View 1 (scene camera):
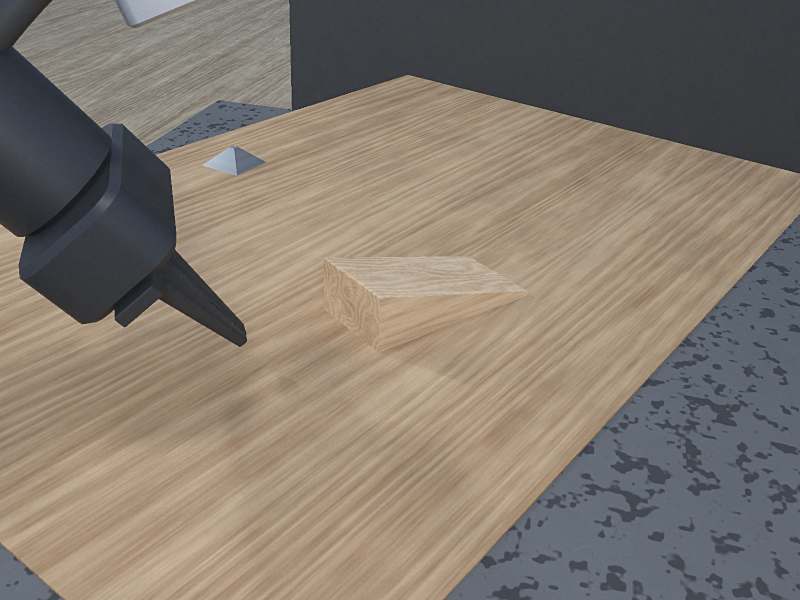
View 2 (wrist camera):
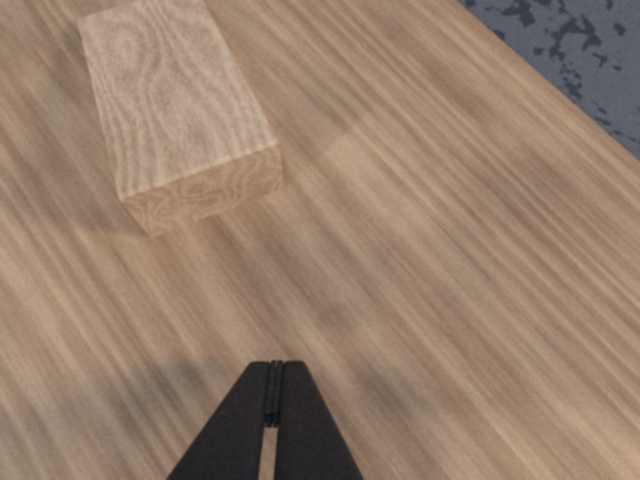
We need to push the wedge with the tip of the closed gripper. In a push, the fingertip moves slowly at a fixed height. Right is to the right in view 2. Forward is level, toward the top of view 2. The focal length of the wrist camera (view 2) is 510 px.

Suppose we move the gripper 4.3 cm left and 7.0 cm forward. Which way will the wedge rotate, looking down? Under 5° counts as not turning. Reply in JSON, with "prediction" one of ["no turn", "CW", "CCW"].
{"prediction": "CW"}

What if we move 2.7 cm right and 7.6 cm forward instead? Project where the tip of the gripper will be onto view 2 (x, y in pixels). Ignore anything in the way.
[361, 143]

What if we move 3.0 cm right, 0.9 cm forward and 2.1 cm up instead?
[386, 322]
